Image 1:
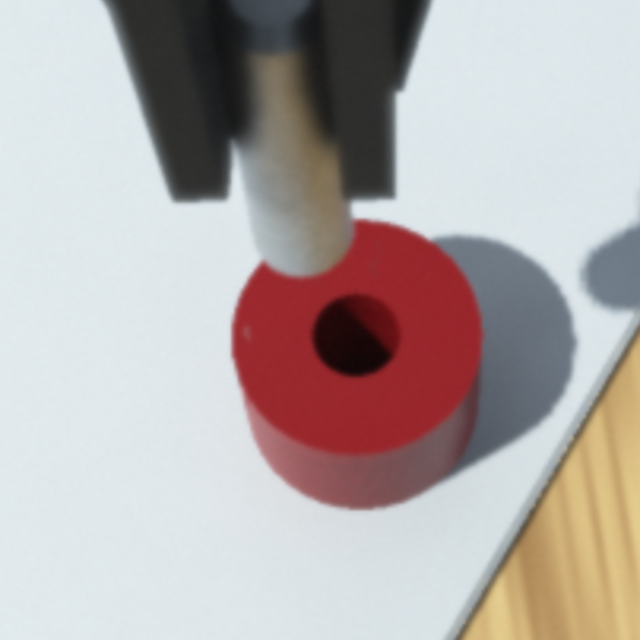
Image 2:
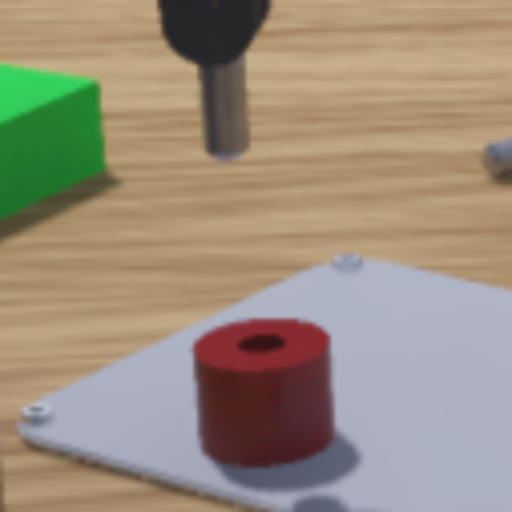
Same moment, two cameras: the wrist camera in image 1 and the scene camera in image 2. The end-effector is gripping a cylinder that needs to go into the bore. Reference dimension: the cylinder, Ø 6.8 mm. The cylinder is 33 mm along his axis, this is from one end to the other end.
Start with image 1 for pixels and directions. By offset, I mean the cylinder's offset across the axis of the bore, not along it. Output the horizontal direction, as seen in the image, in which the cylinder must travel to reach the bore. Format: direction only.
right
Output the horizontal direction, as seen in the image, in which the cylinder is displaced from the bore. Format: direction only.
left
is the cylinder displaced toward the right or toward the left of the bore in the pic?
toward the left
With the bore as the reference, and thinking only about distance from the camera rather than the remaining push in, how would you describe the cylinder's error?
Closer to the camera than the target
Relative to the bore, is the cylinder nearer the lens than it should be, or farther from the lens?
Nearer
